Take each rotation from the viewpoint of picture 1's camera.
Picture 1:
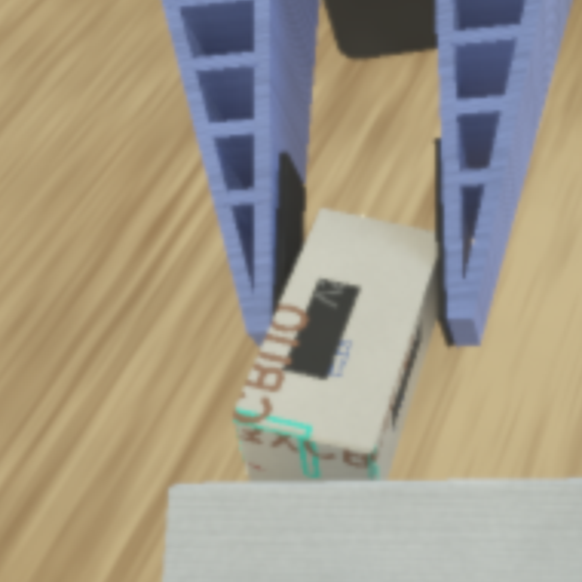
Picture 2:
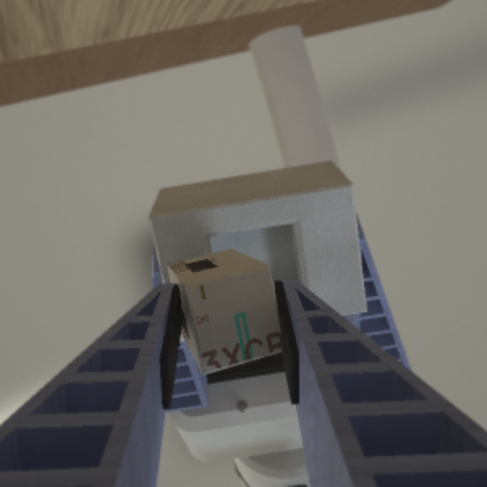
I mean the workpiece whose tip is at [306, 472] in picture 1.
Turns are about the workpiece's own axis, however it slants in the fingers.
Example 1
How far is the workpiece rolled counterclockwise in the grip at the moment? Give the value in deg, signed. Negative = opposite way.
-10
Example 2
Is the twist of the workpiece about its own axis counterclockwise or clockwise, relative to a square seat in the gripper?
clockwise
